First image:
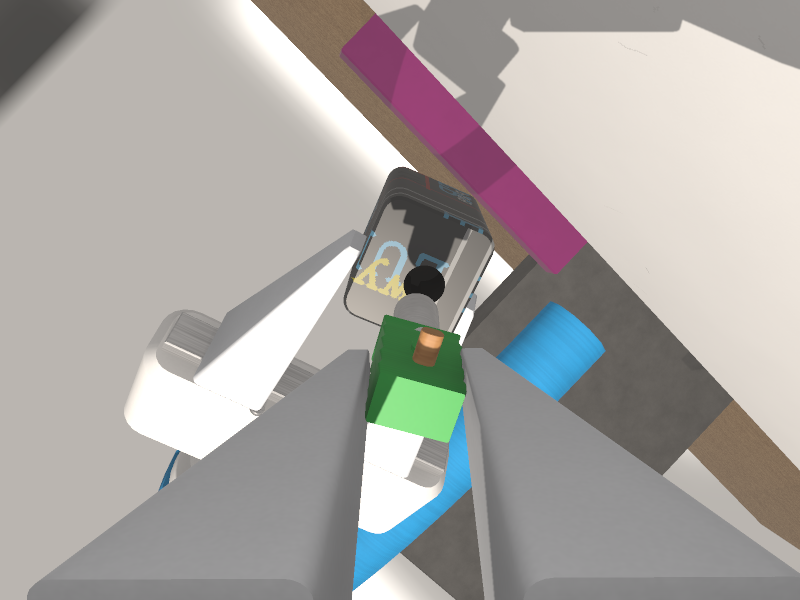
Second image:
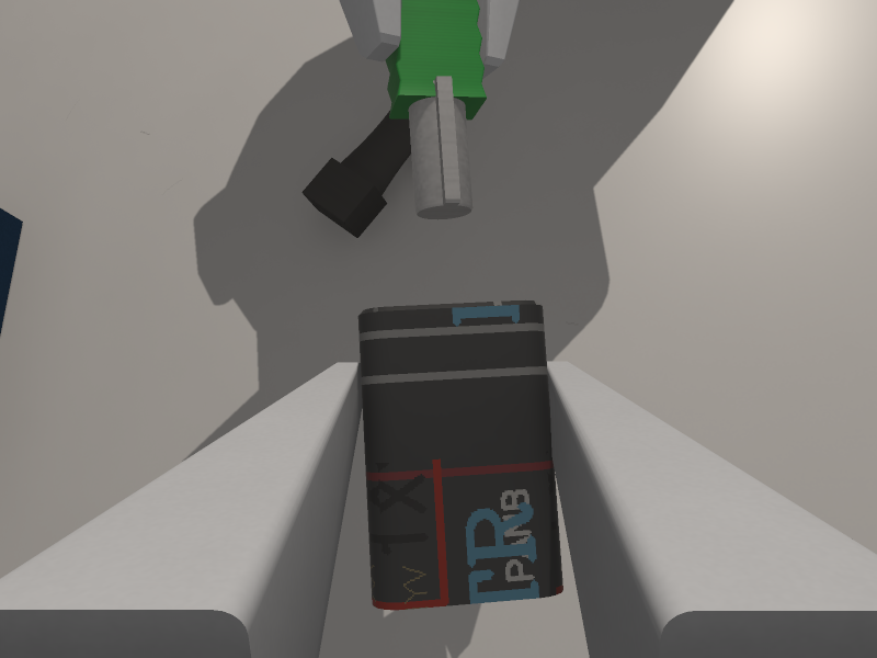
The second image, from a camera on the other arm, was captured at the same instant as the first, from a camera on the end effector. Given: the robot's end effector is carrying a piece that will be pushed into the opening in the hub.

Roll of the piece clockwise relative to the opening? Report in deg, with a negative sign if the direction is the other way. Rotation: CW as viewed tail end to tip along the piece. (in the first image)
-8
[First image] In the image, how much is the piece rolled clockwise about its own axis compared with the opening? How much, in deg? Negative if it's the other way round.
-8
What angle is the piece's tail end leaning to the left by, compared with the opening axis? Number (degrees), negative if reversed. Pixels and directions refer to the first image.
0
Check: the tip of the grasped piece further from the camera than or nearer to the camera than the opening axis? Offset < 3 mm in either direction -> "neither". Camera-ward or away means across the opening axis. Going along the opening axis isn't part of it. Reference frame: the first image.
neither
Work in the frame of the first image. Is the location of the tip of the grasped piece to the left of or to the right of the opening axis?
Left
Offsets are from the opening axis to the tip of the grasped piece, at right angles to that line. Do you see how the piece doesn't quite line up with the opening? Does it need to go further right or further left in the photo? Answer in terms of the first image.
It needs to go further right.
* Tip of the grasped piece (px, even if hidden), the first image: (416, 313)
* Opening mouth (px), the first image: (424, 285)
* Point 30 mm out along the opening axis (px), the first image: (426, 329)
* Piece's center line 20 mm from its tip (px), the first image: (415, 348)
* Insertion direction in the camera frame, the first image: [0.02, -0.34, 0.94]
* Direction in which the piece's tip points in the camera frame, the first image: [0.03, -0.34, 0.94]
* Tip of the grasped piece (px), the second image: (444, 212)
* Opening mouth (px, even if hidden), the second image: (459, 313)
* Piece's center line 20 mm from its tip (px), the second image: (436, 107)
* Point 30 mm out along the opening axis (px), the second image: (449, 155)
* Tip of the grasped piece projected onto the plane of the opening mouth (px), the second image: (450, 313)
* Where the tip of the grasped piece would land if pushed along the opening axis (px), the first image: (415, 287)
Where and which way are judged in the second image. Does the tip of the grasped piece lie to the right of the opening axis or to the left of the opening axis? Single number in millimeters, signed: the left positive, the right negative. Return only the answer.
1.6
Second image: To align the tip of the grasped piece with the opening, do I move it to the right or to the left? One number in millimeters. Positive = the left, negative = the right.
-1.6
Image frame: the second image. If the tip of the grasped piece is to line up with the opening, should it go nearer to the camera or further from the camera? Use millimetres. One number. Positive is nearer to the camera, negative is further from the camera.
-1.8
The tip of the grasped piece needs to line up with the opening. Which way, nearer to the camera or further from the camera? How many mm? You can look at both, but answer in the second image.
1.8 mm further
